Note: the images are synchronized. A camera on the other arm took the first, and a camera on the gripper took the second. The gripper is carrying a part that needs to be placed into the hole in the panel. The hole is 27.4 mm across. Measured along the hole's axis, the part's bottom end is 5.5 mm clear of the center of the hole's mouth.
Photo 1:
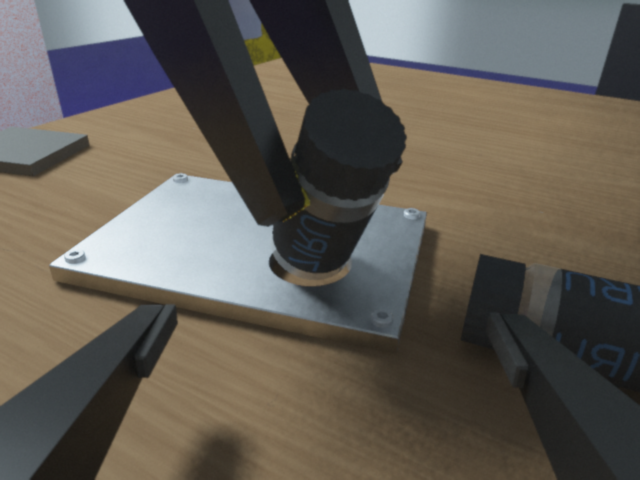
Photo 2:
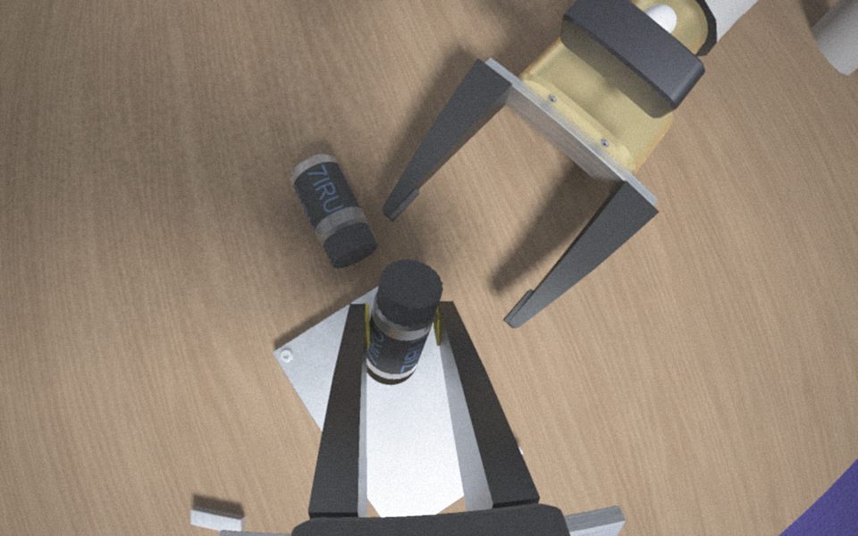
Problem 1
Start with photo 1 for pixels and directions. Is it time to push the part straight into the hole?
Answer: No. Swing the part's rear end 11 deg to the left and 27 deg away from the viewer, pivoting on its lower end. Then slide it straight in.
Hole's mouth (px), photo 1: x=310, y=261
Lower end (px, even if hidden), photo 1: x=309, y=246
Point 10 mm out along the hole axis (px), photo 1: x=310, y=234
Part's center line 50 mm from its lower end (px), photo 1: x=350, y=141
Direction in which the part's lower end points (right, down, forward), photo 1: [-0.23, 0.52, 0.82]
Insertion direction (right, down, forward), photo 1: [-0.03, 0.86, 0.51]
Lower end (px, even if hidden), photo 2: x=390, y=357
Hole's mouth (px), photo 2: x=390, y=357
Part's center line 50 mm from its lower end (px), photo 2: x=409, y=290
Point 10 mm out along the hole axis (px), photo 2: x=390, y=356
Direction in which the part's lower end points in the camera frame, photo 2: [-0.21, 0.67, 0.72]
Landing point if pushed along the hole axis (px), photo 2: x=390, y=357
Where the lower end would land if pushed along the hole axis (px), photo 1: x=309, y=260
